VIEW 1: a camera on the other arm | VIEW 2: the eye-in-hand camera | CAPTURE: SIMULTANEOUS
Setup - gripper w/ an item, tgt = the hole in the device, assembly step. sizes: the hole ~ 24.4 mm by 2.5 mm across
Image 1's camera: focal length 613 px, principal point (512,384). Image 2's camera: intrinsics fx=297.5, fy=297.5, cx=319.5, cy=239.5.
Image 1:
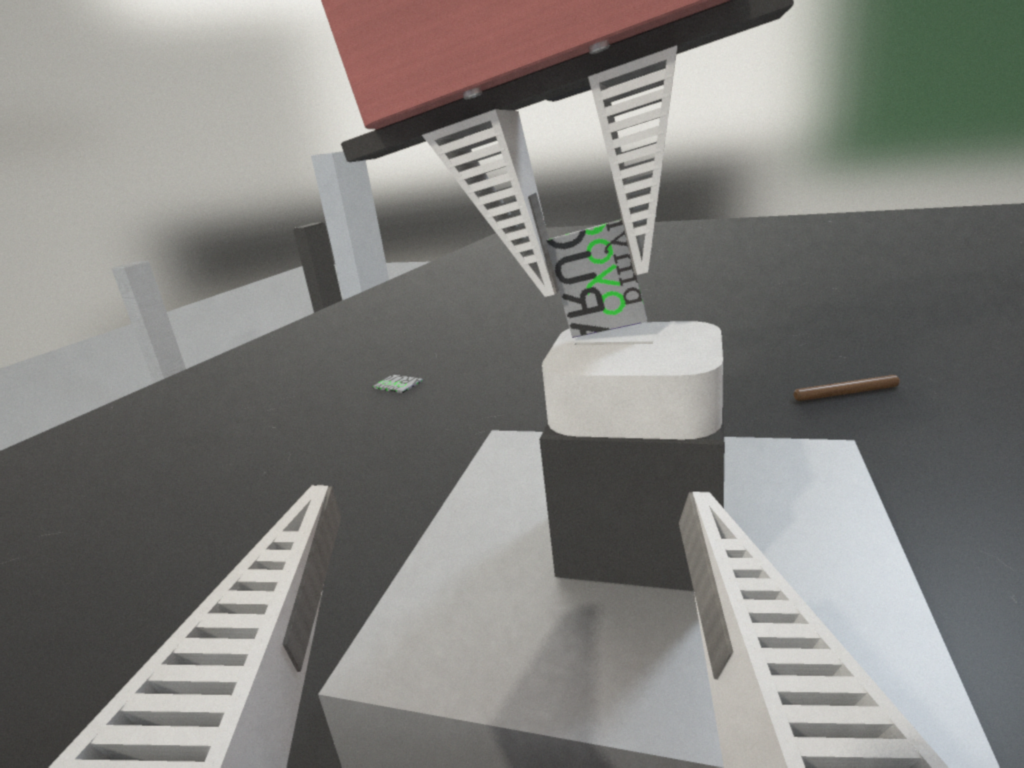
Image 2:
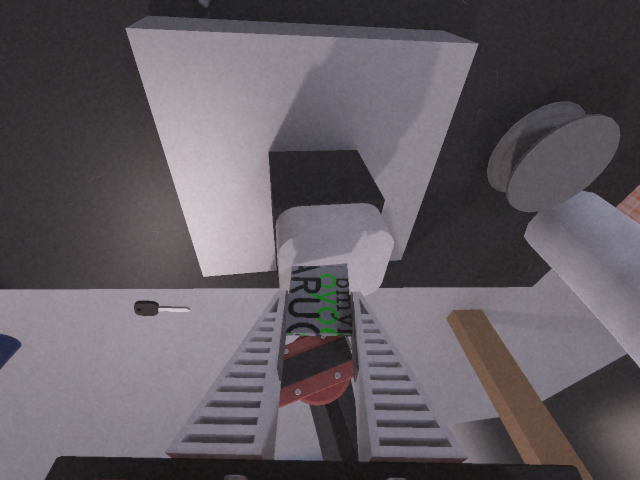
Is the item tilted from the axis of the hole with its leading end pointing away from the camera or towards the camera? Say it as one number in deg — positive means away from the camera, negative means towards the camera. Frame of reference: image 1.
-2
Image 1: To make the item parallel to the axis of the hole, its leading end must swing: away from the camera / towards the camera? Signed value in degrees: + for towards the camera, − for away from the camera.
-2
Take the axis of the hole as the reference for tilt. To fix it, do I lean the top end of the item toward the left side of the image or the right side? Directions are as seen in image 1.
Right side
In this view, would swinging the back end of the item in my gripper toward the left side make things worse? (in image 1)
Yes
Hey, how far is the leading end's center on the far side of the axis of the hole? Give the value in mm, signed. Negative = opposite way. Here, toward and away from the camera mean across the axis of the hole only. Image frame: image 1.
4
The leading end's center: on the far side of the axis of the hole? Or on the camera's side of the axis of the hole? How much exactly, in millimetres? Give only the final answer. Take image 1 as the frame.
Far side, 4 mm
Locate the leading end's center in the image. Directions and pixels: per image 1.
(609,329)
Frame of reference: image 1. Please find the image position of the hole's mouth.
(613,343)
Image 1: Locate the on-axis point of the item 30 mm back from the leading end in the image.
(585,236)
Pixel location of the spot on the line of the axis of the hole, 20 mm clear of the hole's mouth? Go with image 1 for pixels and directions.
(609,280)
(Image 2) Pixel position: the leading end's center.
(319,267)
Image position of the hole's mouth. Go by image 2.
(321,267)
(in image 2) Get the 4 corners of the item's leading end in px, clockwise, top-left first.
(291,265), (347,266), (347,269), (292,268)
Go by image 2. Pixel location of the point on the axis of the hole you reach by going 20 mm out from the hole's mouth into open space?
(329,304)
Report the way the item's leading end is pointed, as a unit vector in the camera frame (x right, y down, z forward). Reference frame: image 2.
[0.01, -0.67, 0.74]
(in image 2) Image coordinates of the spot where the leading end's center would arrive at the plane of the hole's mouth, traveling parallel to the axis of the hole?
(318,261)
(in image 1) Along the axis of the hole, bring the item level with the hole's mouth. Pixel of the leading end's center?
(609,339)
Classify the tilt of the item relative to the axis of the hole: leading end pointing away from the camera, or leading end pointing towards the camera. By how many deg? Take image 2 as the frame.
Away, 3°
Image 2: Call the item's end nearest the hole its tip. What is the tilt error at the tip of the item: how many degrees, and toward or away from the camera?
3° away from the camera
